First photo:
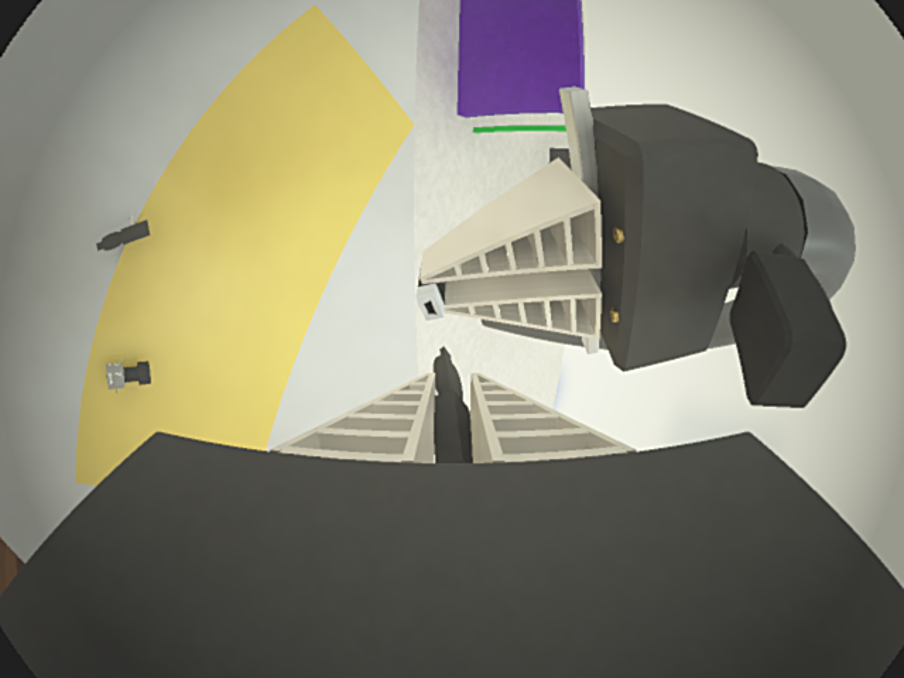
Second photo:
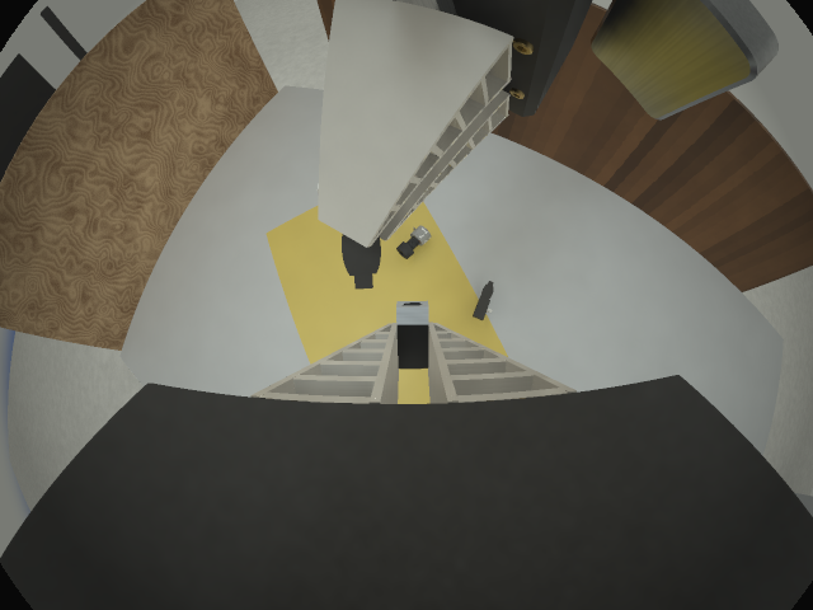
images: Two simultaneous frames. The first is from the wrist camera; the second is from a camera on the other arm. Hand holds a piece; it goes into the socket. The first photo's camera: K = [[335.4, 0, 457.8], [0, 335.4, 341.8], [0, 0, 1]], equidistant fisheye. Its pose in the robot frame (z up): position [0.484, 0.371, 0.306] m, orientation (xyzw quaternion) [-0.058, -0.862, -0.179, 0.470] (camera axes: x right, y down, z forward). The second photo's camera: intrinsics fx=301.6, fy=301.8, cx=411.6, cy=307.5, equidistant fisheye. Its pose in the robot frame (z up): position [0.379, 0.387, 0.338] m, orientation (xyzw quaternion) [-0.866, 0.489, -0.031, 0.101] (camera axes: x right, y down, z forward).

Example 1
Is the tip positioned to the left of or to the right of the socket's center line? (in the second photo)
Left

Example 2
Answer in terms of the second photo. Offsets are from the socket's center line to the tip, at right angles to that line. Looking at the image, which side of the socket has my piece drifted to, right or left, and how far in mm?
Left, 16.1 mm

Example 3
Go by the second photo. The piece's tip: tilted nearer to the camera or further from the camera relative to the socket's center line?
Further

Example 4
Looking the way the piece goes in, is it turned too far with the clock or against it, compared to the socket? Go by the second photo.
Against it

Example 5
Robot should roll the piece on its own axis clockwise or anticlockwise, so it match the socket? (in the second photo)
clockwise
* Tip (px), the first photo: (444, 351)
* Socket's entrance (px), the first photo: (430, 308)
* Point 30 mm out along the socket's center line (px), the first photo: (423, 378)
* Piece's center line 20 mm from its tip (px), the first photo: (449, 395)
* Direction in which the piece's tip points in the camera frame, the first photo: [-0.11, -0.71, 0.70]
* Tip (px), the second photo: (364, 287)
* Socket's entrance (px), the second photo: (412, 304)
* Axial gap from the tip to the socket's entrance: 6.3 mm
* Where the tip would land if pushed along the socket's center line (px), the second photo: (365, 305)
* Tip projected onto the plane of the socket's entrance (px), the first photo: (445, 338)

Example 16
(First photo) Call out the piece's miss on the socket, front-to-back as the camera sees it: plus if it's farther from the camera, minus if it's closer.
+14.8 mm

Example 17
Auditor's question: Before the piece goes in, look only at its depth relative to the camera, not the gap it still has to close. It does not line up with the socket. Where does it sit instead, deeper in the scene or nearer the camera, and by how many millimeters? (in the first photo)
Deeper in the scene, 14.8 mm

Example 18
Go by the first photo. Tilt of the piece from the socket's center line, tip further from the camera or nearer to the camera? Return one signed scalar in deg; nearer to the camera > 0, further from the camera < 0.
-3

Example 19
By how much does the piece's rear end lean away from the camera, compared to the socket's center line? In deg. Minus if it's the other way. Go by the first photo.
-3
